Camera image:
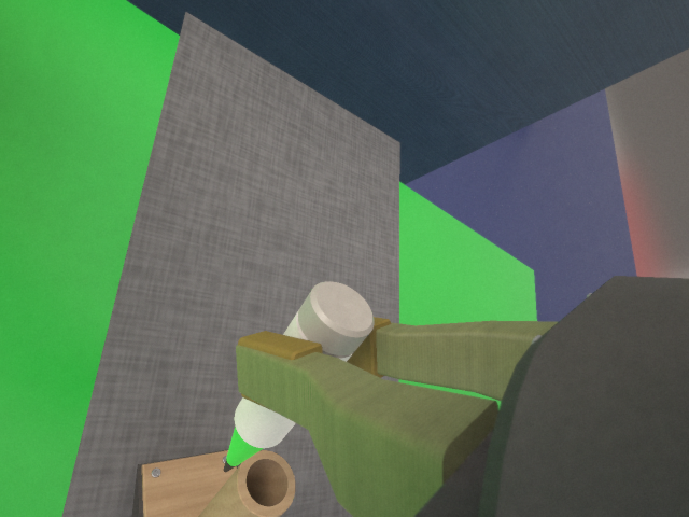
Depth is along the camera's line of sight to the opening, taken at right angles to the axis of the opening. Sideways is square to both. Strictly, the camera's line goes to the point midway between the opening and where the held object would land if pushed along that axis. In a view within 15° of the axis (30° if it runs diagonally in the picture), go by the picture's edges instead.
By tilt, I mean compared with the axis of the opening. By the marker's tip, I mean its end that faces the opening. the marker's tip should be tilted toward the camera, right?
yes

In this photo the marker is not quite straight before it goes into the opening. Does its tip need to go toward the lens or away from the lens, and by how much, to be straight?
Toward the lens, 3°

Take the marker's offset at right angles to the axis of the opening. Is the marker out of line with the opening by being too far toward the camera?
Yes

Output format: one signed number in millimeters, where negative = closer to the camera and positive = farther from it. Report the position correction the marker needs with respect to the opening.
15.5

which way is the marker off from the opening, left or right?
left
